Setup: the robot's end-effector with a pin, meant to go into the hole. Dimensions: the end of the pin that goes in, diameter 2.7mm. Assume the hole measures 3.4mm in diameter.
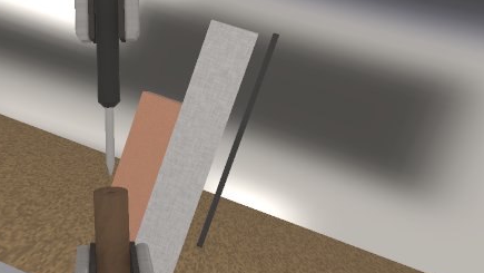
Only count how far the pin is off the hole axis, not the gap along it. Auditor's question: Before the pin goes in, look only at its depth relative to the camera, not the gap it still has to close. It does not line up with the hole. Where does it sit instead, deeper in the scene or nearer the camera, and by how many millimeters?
Deeper in the scene, 4.7 mm
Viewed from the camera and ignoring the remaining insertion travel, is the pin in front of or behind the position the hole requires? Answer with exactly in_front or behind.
behind
